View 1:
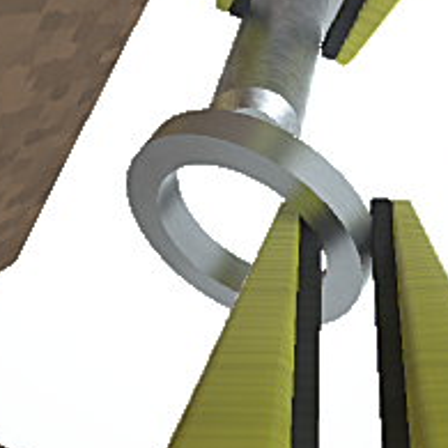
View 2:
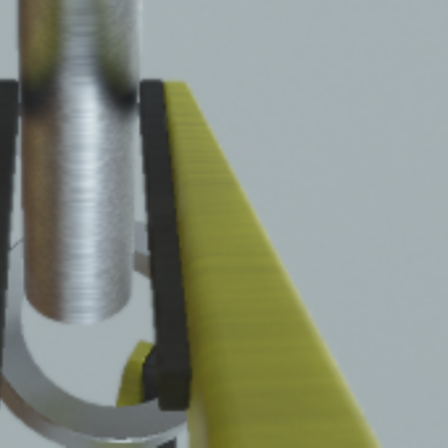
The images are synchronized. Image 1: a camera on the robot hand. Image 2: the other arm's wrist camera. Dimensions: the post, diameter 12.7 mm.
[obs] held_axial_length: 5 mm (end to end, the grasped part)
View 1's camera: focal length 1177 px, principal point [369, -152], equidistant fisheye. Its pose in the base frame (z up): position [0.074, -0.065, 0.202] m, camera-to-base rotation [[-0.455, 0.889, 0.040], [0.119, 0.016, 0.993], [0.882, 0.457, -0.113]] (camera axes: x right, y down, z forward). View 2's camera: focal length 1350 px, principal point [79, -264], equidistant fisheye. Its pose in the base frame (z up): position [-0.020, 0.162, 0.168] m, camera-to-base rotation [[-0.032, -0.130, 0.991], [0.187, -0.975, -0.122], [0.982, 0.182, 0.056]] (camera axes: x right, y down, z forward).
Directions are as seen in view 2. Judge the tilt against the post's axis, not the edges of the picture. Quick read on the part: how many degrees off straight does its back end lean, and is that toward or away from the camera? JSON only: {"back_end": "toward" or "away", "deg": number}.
{"back_end": "away", "deg": 20}

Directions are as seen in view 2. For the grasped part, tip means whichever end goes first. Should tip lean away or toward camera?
away

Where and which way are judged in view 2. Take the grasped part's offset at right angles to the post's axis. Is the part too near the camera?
No

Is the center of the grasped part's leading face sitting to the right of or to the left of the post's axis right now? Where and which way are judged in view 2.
Right

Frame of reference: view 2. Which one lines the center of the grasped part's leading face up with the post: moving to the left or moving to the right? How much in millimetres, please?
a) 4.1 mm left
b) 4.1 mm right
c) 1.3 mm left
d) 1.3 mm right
a

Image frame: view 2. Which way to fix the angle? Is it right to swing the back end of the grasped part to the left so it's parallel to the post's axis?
No

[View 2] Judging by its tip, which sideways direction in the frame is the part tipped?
Right
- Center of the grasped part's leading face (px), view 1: [258, 209]
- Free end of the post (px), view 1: [249, 138]
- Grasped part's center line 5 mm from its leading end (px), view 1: [240, 236]
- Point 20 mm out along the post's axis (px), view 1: [224, 224]
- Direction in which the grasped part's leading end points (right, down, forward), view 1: [0.38, -0.45, 0.80]
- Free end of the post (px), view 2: [78, 299]
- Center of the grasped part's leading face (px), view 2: [111, 323]
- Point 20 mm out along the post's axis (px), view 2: [77, 407]
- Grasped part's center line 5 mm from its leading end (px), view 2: [102, 338]
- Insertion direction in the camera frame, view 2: [0.00, -0.94, -0.35]
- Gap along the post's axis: 8.2 mm
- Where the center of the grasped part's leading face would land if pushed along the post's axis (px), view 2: [112, 276]
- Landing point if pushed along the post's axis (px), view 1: [267, 174]
